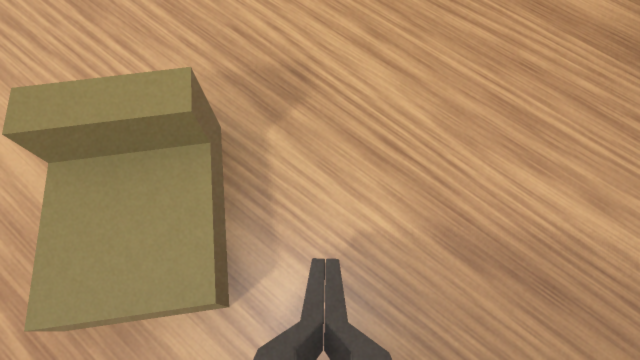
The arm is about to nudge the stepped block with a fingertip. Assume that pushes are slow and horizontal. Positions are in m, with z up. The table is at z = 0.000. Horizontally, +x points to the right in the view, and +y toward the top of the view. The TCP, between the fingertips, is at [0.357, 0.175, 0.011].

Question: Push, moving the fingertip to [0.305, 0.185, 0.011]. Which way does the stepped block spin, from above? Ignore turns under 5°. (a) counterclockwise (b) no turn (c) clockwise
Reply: c

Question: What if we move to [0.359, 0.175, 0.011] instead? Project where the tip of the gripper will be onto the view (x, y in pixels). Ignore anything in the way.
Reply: [330, 273]

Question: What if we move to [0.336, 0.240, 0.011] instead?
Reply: [269, 103]

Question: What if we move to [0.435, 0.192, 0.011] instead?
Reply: [555, 223]

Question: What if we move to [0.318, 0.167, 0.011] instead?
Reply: [202, 300]

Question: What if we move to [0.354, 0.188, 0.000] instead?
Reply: [316, 241]
